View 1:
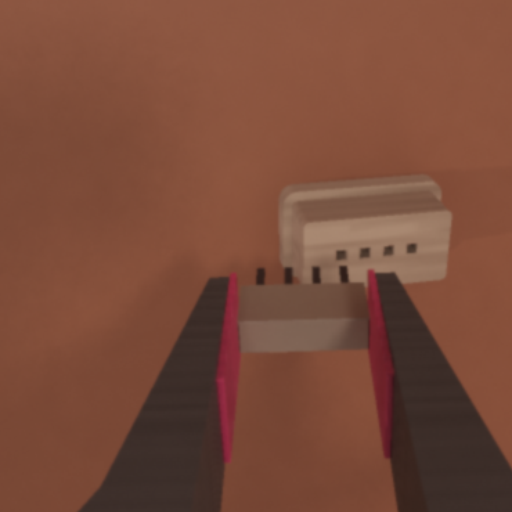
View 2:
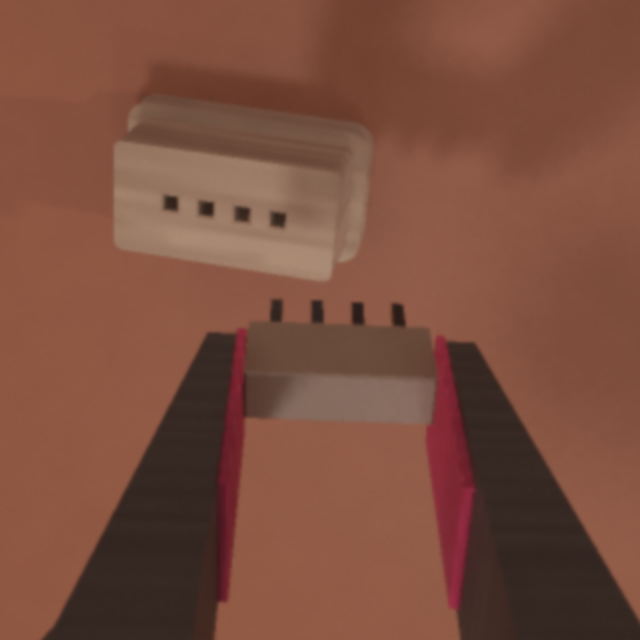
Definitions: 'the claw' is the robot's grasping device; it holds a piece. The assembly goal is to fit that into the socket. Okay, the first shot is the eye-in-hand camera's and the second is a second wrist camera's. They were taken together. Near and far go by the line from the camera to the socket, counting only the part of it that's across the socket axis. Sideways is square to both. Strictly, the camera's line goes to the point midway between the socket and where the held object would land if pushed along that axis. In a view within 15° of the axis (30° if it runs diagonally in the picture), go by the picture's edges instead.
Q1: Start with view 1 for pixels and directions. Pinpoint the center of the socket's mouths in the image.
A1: [377, 252]
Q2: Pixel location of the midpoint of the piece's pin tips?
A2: [302, 270]
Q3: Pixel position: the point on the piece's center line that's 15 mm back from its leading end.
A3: [303, 312]
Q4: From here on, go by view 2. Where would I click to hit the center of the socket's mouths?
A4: [223, 212]
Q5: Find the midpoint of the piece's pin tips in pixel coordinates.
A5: [337, 306]
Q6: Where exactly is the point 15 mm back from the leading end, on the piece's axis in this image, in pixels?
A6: [338, 365]
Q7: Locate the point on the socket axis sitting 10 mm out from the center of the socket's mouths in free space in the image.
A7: [202, 240]
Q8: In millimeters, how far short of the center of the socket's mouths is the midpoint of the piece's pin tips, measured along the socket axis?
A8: 13.2 mm
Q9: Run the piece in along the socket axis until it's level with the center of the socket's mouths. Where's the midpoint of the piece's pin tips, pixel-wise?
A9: [355, 264]
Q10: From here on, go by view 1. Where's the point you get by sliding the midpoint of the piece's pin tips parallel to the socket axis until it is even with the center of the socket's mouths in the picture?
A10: [288, 240]
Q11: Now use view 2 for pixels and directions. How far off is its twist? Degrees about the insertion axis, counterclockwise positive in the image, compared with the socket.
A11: +2
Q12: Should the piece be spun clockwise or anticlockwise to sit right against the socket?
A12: clockwise
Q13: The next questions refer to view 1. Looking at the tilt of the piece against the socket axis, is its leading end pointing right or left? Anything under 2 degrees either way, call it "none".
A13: right
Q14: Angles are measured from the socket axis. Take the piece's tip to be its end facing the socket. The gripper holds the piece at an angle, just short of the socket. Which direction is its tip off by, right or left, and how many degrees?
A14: Right, 10 degrees
